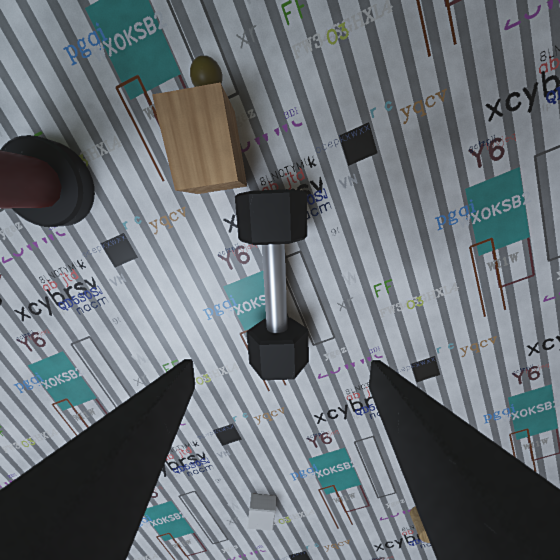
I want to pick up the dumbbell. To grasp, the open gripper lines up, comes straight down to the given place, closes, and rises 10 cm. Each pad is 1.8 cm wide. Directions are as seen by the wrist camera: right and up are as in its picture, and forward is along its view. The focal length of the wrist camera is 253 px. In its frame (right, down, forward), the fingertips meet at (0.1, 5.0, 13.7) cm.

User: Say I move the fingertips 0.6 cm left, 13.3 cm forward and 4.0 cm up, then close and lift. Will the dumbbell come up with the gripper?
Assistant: No

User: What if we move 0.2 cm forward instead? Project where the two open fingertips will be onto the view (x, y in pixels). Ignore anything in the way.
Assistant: (195, 371) and (368, 372)

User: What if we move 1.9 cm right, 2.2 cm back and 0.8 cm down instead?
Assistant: (219, 407) and (429, 409)

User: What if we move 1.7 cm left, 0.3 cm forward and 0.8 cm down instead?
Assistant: (164, 384) and (336, 385)

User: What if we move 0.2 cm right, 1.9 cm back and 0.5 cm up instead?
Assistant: (185, 377) and (389, 378)
